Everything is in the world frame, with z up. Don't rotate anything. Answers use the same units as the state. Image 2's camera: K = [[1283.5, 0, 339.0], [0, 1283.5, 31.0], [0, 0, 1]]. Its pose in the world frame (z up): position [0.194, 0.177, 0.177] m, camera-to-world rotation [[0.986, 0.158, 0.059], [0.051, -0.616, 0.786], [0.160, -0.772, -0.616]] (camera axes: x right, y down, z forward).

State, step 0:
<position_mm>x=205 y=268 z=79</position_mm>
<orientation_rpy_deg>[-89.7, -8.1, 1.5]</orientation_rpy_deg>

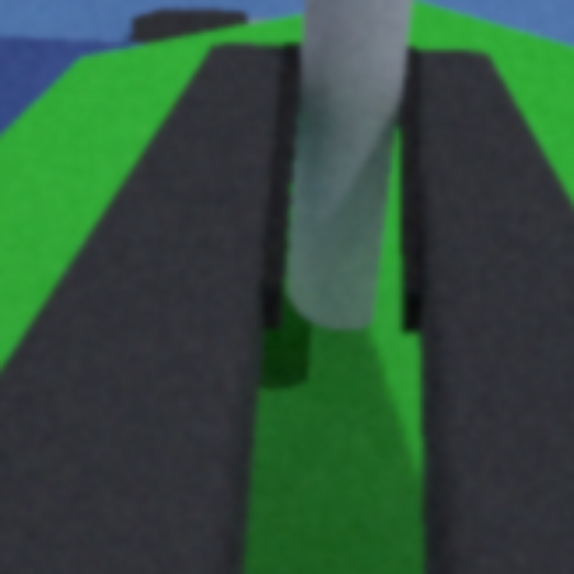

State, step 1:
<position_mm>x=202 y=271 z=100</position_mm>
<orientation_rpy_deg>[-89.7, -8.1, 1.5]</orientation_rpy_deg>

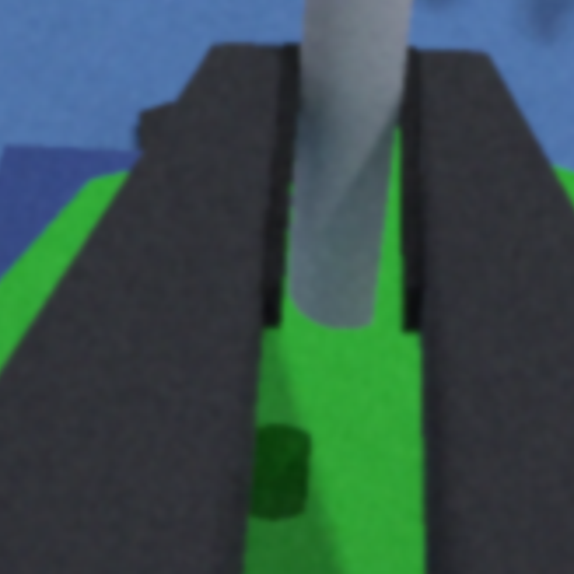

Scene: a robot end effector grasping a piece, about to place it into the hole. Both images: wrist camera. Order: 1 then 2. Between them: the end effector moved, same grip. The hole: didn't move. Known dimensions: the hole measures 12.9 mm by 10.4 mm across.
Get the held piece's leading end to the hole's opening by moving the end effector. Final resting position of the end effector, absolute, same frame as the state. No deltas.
x=199 y=266 z=72
